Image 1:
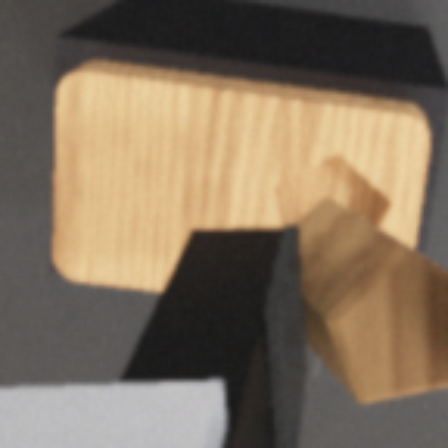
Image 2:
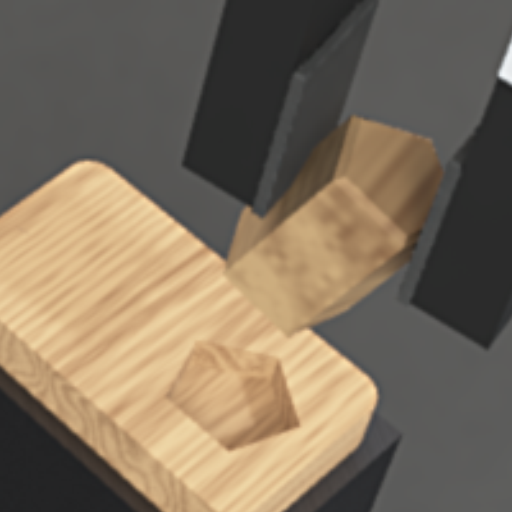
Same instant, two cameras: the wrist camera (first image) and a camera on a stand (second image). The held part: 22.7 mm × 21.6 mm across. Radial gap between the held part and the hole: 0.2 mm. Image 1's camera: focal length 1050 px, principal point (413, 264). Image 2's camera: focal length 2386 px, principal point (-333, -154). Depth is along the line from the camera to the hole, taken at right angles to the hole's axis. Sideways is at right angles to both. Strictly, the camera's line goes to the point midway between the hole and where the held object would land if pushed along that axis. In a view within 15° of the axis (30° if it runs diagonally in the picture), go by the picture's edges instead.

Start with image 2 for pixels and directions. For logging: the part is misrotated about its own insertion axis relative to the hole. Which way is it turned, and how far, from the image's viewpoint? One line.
counterclockwise 9 degrees
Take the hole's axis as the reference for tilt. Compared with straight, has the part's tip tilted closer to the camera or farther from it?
Farther from the camera.
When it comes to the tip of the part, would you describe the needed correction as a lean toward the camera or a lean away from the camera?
Toward
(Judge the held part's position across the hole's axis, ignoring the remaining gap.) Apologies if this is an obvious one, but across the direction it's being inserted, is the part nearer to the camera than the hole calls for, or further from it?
further
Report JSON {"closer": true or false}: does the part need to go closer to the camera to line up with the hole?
{"closer": true}
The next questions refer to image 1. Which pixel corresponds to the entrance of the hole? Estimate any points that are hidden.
(330, 213)
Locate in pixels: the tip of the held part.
(327, 264)
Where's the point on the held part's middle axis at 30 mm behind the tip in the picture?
(394, 320)
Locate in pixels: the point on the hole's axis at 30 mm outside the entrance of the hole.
(324, 270)
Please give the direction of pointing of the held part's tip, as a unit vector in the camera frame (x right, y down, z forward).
[-0.38, -0.26, 0.89]
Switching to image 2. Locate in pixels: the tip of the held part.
(279, 275)
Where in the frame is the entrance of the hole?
(233, 393)
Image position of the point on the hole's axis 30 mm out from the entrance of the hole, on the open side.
(268, 286)
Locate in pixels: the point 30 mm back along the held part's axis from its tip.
(382, 191)
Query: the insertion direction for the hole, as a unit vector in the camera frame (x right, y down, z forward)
[-0.03, 0.74, 0.67]
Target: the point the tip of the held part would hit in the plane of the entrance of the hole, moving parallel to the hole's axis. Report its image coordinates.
(242, 389)
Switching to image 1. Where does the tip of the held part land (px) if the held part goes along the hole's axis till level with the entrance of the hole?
(333, 205)
